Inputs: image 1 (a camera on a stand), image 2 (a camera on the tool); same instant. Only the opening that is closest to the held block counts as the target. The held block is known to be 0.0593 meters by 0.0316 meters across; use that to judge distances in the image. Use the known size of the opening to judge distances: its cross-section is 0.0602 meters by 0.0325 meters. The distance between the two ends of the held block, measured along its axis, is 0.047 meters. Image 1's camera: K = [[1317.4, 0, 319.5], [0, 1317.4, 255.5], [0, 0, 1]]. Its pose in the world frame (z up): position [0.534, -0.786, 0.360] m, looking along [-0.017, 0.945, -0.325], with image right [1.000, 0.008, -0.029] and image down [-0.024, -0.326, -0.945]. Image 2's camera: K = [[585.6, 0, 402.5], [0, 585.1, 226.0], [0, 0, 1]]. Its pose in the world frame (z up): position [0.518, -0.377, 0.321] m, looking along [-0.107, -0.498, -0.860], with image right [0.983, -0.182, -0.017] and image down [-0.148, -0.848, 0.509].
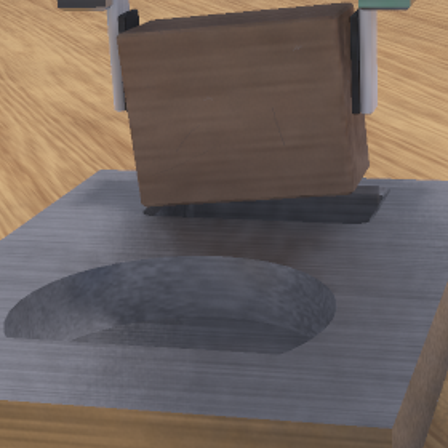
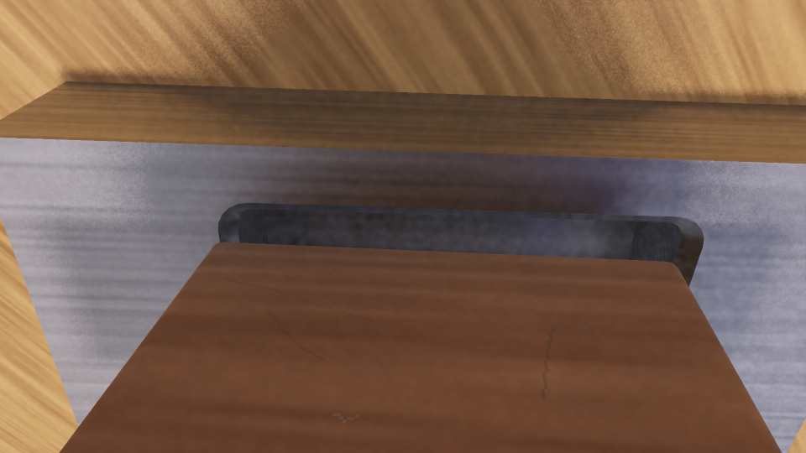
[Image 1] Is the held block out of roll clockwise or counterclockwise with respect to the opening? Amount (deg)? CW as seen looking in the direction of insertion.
2 deg counterclockwise
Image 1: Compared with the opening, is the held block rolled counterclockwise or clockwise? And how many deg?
2 deg counterclockwise
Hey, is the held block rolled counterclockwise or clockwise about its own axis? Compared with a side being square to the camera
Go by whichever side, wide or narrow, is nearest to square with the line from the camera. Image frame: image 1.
clockwise
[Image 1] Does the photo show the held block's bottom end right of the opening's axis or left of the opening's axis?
left
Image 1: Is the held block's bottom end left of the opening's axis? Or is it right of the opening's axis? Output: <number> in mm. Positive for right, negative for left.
-2.9
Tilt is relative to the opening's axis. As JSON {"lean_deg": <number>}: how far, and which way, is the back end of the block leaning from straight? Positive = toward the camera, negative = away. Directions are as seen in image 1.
{"lean_deg": -3}
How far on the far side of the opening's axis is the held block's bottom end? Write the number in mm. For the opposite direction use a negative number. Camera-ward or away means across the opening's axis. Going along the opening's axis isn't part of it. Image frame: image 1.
-0.4
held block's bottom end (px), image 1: (258, 187)
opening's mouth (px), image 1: (268, 200)
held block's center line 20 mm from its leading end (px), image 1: (249, 116)
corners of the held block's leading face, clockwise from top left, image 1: (143, 207), (174, 180), (367, 167), (351, 194)
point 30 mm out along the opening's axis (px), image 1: (264, 95)
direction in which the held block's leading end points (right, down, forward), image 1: [0.11, 0.95, 0.28]
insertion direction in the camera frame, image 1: [0.03, 0.95, 0.33]
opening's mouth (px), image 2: (453, 320)
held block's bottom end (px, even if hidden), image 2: (435, 345)
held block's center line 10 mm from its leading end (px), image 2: (430, 398)
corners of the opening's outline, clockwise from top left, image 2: (231, 215), (692, 230), (635, 406), (255, 393)
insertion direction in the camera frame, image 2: [0.02, -0.51, 0.86]
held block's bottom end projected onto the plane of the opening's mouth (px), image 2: (434, 325)
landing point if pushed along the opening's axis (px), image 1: (258, 201)
